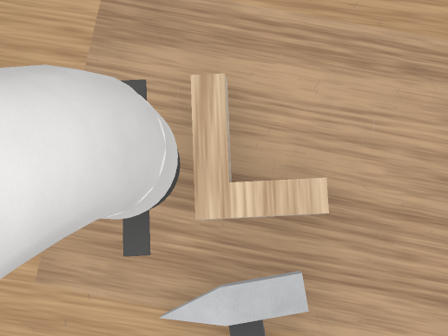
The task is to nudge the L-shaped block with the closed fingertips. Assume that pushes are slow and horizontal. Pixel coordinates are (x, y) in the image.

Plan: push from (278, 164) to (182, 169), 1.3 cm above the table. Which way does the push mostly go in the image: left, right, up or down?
left

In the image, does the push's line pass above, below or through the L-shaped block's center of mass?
Through it

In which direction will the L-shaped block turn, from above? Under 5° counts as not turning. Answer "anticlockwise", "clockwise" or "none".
none
